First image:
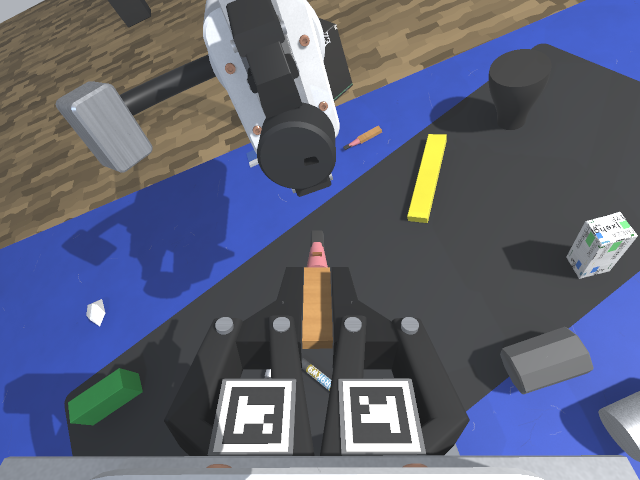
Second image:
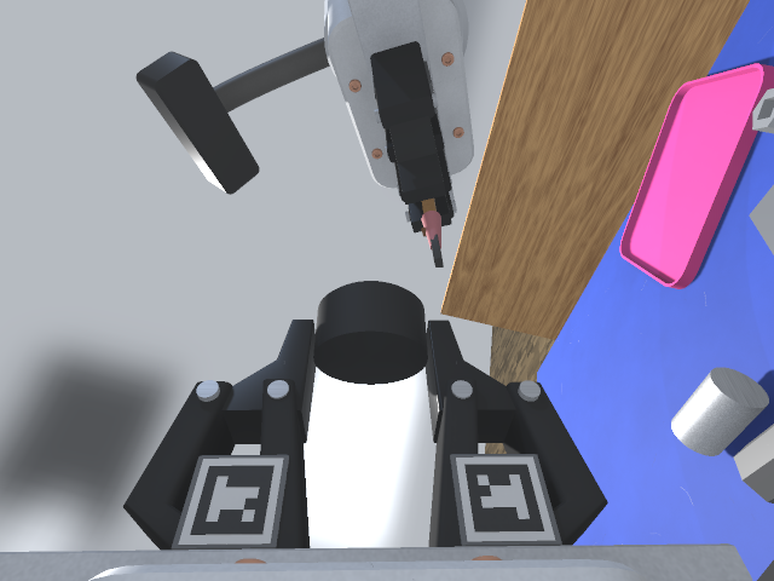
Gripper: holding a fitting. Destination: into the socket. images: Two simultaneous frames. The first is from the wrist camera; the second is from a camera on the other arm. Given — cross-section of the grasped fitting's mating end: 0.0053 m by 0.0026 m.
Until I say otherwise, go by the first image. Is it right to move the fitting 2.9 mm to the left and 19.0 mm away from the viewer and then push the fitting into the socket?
No. That move goes the wrong way. Tilt the fitting's rear end 3° away from the viewer, pivoting on its tip. Roll it 16° anticlockwise, as seen from its rear end. Move the fitting 2.9 mm to the left and 19.0 mm toward the viewer. Then guide it straight in.
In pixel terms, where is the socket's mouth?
(310, 160)
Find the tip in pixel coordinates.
(316, 232)
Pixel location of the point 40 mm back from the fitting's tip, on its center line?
(317, 321)
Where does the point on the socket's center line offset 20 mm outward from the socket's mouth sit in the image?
(309, 194)
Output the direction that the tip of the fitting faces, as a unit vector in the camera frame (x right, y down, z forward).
[-0.01, -0.68, 0.73]
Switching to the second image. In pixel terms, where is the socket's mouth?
(377, 319)
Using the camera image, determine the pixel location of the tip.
(438, 263)
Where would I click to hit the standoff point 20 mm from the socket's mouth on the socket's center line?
(377, 266)
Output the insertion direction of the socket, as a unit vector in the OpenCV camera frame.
[0.01, 0.81, -0.59]
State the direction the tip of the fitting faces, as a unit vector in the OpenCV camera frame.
[0.06, 0.79, -0.61]
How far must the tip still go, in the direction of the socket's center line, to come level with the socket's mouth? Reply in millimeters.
19.1 mm
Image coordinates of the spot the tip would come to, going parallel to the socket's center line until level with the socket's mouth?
(443, 314)
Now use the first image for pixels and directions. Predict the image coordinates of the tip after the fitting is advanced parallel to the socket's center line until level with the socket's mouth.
(317, 200)
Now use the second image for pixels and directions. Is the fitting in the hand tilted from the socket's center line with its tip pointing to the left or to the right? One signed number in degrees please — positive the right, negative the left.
3
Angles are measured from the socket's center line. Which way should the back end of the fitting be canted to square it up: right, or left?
It should be canted right.
